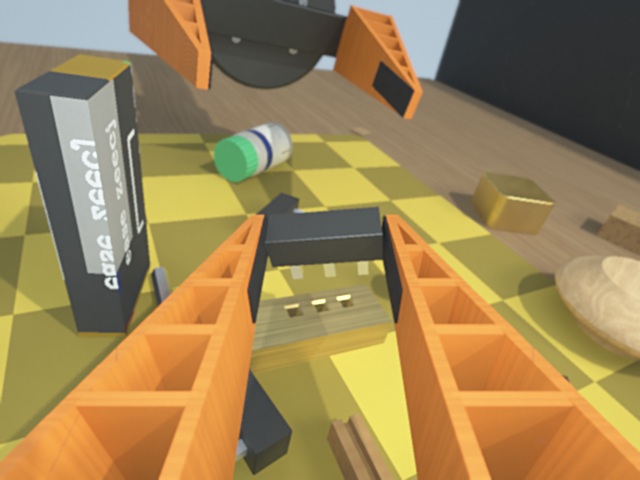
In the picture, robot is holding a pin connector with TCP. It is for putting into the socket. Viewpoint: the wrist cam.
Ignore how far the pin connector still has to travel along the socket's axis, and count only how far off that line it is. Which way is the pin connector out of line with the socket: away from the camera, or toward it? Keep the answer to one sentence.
It is out of line toward the camera.

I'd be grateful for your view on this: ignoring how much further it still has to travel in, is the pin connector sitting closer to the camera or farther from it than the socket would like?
closer

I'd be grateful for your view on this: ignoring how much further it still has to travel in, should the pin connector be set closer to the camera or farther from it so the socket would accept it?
farther

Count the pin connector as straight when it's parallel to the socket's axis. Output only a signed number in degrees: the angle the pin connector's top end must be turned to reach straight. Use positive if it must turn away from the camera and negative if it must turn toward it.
15

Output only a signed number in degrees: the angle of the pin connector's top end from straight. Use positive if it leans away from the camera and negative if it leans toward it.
-15

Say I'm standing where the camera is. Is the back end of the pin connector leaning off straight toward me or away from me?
Toward

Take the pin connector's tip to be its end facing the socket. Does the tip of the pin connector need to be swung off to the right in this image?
No.

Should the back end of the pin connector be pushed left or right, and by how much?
Right, 14°

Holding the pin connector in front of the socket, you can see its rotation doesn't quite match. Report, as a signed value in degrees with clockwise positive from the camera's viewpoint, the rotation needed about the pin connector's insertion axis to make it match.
-23 degrees

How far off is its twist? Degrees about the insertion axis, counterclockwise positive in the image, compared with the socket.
-23

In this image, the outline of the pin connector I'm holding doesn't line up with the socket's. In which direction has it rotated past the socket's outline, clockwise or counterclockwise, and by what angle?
Clockwise, 23°.
